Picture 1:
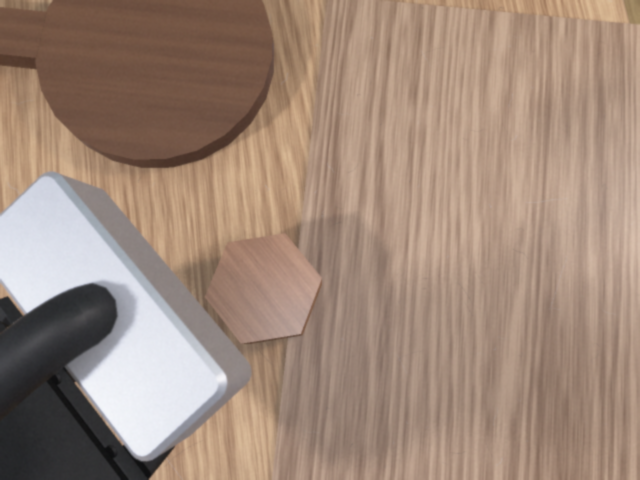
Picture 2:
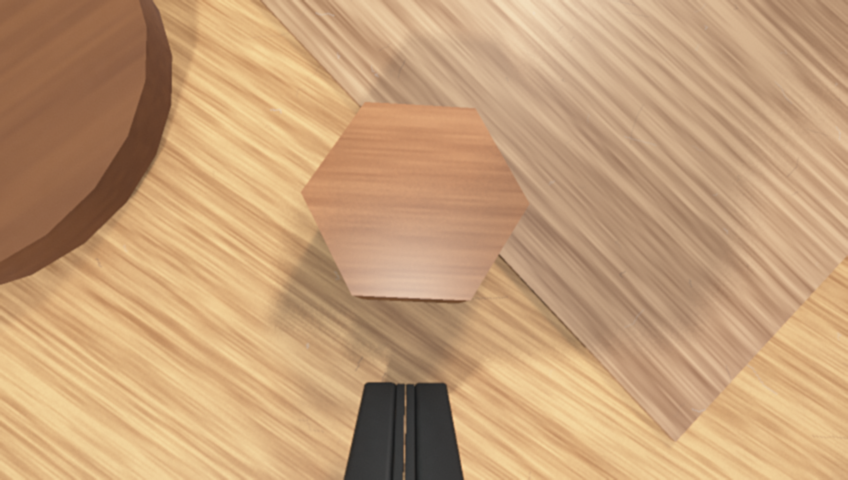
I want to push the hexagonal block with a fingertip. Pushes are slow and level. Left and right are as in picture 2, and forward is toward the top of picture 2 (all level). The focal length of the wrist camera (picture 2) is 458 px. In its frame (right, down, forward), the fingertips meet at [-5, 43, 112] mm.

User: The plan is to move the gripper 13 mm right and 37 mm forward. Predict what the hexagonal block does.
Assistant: It slides, and turns counterclockwise by about 10° (seen from above).

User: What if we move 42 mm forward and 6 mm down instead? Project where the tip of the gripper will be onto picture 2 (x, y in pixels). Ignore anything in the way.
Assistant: [406, 248]
